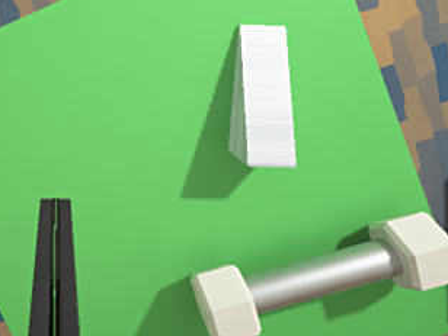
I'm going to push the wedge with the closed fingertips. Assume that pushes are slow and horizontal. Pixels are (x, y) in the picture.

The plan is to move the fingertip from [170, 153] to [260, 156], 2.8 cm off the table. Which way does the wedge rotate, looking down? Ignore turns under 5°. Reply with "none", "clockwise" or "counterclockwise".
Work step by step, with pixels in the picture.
In the picture, it goes mostly right.
The center of mass is at [260, 110]. Projected to the push's height, it's at [271, 115].
The push's line passes below the center of mass.
Pushing right, below the center of mass, turns it counterclockwise.
Answer: counterclockwise
